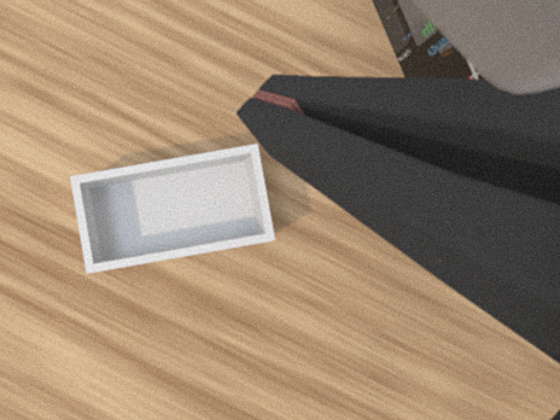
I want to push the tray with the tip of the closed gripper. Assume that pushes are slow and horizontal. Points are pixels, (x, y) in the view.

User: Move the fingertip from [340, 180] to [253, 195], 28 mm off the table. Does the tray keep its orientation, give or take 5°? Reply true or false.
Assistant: true
